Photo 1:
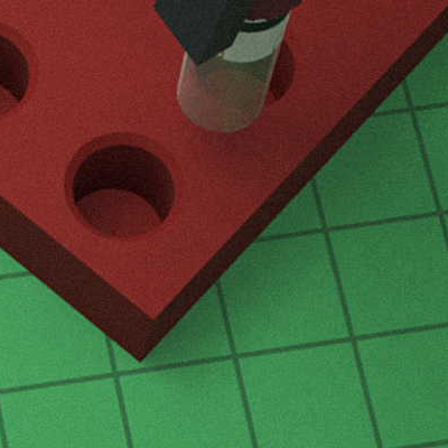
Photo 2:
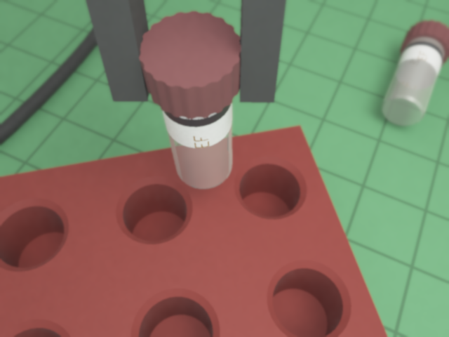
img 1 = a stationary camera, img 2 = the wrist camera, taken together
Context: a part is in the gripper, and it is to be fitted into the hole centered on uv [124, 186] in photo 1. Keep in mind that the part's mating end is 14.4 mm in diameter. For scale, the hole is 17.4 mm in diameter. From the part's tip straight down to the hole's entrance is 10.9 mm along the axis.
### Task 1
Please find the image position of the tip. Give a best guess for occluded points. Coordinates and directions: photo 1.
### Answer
(219, 98)
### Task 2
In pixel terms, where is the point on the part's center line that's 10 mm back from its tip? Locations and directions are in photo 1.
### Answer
(228, 63)
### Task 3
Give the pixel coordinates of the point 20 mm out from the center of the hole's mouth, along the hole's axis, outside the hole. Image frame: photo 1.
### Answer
(137, 130)
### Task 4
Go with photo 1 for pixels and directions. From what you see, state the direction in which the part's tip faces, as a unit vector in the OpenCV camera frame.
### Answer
[-0.02, 0.42, 0.91]
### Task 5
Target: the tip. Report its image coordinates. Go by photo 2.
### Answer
(204, 165)
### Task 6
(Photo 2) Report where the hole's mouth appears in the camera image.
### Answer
(270, 186)
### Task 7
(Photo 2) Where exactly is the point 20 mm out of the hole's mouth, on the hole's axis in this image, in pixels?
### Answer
(280, 144)
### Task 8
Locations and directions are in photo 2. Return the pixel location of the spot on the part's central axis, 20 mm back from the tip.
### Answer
(199, 121)
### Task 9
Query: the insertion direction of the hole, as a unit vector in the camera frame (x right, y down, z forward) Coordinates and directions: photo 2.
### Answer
[-0.04, 0.54, 0.84]
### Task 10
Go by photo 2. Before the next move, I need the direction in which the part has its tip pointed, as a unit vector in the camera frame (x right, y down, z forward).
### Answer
[0.01, 0.48, 0.88]
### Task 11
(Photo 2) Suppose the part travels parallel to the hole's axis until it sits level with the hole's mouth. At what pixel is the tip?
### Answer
(204, 186)
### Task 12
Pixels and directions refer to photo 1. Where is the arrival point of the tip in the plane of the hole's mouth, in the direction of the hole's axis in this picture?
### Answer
(210, 129)
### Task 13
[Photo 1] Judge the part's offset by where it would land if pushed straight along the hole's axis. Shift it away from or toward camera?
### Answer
Toward
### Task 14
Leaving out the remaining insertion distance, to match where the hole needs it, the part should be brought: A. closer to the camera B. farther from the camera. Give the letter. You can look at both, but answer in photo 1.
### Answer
A
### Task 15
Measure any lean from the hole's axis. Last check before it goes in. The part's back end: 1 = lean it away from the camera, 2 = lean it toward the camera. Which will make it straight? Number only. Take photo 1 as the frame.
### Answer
2
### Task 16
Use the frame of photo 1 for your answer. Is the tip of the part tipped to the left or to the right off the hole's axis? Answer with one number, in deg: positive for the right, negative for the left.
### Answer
1
